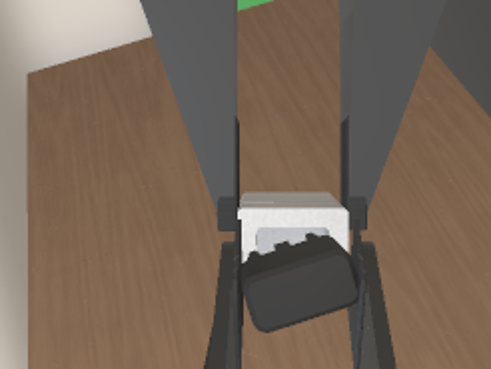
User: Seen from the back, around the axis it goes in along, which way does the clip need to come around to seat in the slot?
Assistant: Clockwise
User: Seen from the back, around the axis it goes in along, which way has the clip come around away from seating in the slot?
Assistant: Counterclockwise
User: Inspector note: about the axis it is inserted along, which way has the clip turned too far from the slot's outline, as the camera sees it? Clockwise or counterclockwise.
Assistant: counterclockwise
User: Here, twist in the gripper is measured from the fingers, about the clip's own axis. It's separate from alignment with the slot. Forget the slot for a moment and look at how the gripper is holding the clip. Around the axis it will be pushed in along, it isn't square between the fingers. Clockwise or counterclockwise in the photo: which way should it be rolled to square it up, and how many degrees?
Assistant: clockwise, 17.4 degrees
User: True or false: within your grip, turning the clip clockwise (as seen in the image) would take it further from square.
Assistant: False
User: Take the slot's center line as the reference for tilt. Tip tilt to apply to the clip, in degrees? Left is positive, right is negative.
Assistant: -3.1°
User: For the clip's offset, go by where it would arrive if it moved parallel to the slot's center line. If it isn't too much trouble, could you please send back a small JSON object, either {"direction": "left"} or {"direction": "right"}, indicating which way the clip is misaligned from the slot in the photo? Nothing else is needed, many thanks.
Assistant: {"direction": "left"}
